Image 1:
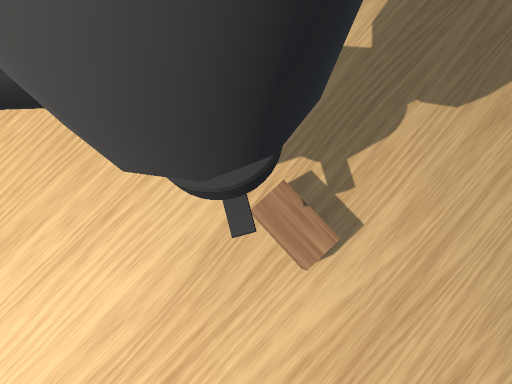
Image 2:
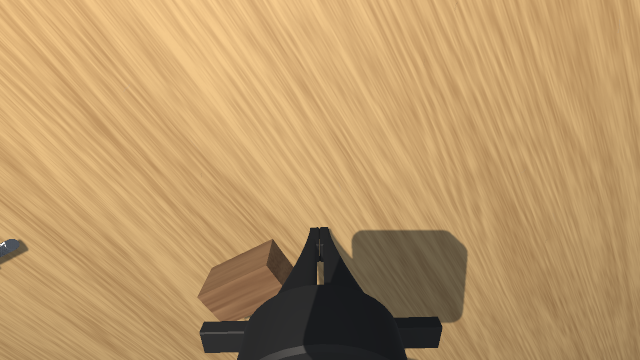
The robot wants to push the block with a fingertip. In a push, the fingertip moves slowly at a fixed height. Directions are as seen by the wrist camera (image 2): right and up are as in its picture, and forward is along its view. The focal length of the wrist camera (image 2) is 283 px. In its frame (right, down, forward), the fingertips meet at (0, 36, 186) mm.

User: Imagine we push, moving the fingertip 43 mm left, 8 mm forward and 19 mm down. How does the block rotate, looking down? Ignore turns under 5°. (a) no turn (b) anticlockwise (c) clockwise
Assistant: b
